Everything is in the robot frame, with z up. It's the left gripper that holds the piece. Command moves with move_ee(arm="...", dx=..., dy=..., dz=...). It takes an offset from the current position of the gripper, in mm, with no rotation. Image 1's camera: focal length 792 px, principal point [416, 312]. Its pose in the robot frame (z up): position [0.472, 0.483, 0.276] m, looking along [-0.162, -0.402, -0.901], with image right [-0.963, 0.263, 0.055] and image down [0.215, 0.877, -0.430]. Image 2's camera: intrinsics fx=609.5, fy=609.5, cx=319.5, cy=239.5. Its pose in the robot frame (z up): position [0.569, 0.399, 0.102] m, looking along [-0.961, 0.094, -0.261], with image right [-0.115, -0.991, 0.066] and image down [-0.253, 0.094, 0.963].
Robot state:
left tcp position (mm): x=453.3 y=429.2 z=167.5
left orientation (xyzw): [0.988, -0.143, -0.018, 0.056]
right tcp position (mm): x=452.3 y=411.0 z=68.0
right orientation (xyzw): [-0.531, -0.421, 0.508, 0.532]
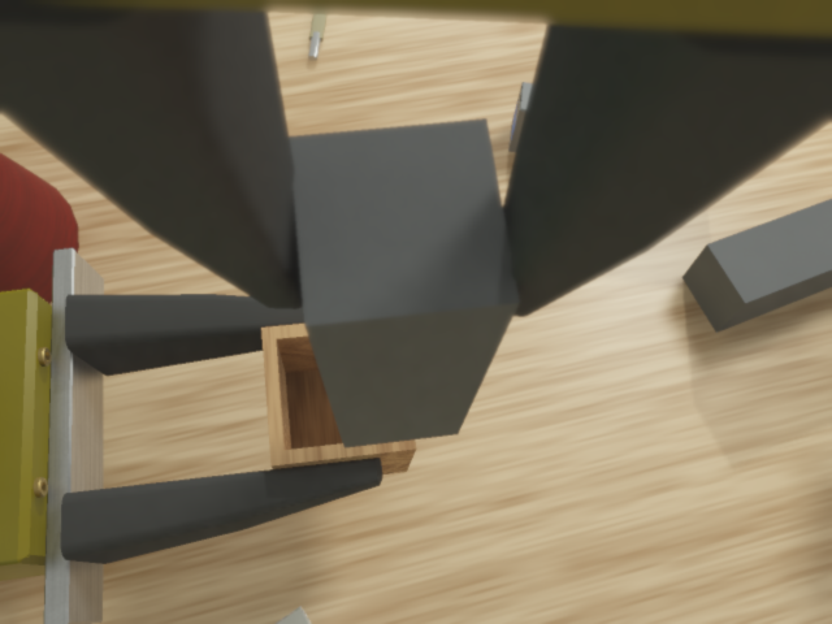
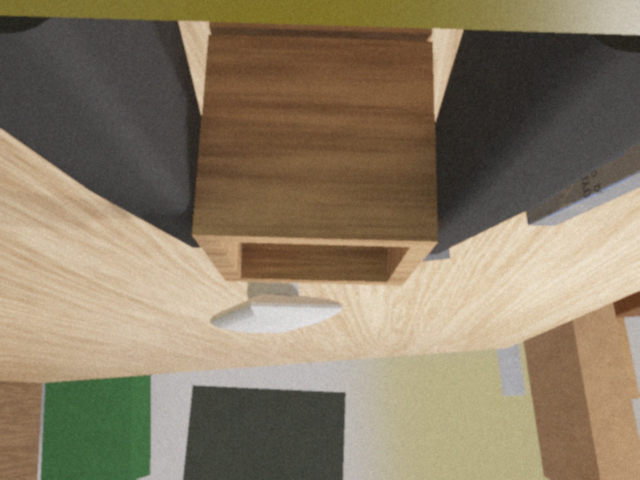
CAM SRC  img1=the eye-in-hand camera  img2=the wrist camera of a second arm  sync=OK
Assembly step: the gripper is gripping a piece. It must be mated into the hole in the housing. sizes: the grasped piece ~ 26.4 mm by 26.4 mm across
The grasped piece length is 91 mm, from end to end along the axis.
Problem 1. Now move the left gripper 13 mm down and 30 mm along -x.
move_ee(arm="left", dx=-30.0, dy=0.0, dz=-13.0)

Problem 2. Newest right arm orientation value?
[-0.531, -0.421, 0.508, 0.532]
